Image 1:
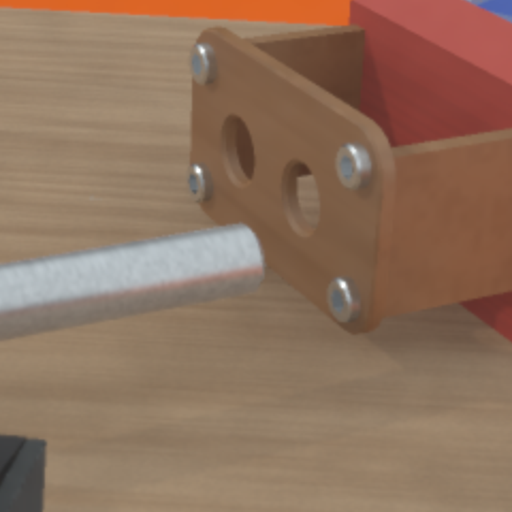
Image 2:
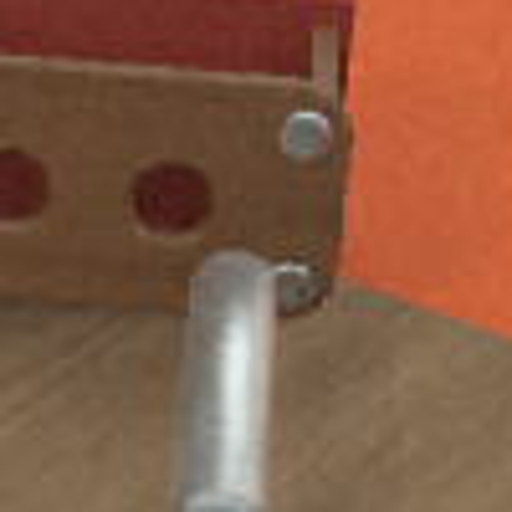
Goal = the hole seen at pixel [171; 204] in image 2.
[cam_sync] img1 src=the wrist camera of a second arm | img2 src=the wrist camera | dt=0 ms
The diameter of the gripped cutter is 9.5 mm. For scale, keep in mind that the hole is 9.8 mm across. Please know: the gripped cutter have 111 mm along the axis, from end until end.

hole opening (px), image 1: (300, 198)
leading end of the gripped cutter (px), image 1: (251, 257)
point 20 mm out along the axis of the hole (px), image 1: (169, 220)
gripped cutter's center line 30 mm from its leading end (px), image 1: (40, 295)
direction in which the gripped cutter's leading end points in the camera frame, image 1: [0.88, -0.17, 0.44]
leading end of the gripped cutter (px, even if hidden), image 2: (234, 284)
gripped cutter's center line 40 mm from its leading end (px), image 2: (221, 480)
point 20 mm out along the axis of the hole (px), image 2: (159, 285)
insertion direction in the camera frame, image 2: [0.06, -0.50, 0.86]
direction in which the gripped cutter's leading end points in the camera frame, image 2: [0.06, -0.50, 0.87]
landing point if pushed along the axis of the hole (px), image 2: (238, 236)
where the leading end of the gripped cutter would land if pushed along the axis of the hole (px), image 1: (327, 243)
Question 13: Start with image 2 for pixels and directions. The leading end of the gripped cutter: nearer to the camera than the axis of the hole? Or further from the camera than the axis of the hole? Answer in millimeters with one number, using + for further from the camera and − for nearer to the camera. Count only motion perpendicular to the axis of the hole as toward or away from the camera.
3
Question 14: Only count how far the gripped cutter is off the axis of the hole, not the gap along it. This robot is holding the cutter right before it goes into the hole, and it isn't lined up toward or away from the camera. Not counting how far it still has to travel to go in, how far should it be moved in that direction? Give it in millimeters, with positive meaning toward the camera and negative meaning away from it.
+3 mm
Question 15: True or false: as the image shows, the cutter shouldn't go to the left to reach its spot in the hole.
False
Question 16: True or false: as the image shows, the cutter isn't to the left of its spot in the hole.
True
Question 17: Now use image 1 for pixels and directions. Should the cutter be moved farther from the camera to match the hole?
Yes
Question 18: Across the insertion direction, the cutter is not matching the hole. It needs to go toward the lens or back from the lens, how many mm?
Back from the lens, 6 mm.
